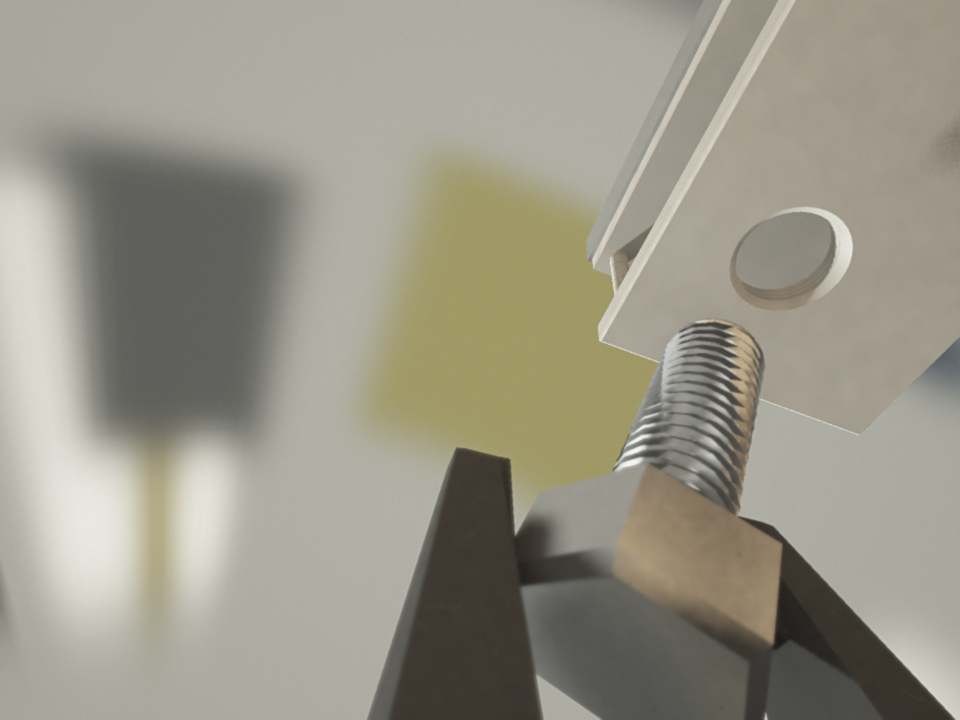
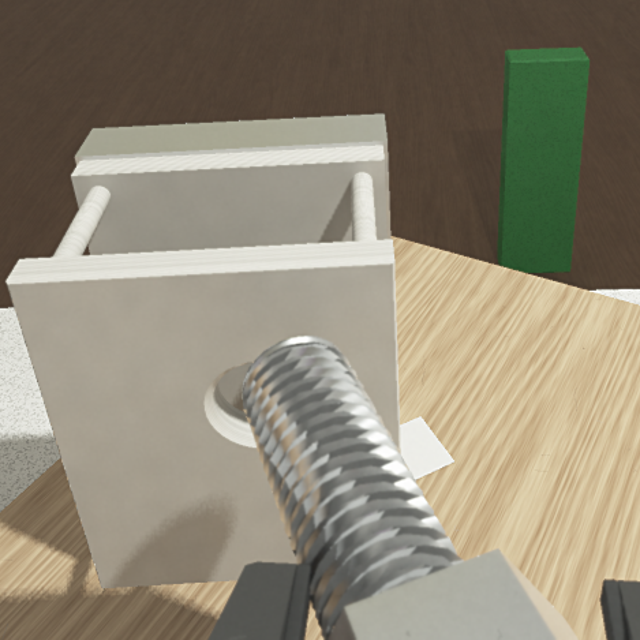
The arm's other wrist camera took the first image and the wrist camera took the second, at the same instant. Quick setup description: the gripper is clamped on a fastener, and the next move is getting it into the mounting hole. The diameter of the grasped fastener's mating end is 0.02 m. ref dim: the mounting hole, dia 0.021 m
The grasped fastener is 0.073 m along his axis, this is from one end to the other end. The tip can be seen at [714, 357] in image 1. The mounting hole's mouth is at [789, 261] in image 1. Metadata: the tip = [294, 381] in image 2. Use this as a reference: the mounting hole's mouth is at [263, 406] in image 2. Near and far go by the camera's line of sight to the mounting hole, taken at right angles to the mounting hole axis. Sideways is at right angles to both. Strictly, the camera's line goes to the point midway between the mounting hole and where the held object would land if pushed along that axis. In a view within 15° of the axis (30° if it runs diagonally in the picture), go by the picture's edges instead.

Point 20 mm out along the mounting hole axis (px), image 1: [822, 308]
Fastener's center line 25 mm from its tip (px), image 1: [692, 426]
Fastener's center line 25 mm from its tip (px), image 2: [339, 479]
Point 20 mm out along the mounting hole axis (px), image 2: [254, 487]
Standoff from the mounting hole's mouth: 15 mm
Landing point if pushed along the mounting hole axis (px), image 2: [298, 326]
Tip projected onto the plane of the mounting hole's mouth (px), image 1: [701, 322]
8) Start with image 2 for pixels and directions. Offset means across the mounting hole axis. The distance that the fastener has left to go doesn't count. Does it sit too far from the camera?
No.
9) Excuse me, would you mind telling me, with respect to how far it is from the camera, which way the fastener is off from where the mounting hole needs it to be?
Too near the camera
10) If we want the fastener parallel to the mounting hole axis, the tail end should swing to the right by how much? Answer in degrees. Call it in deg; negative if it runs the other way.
-18
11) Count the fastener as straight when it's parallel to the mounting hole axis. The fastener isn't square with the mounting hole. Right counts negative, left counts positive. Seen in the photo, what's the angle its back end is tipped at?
-18°
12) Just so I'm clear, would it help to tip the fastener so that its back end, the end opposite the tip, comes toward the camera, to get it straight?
No
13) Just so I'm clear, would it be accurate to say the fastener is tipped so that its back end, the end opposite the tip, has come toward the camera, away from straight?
Yes
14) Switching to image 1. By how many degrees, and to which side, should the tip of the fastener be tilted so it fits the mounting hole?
15° to the left
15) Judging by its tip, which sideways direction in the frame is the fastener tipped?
Right
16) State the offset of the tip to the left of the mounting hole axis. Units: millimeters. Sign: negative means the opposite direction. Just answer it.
22
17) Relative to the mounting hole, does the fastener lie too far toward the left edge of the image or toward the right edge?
It lies too far toward the left edge.
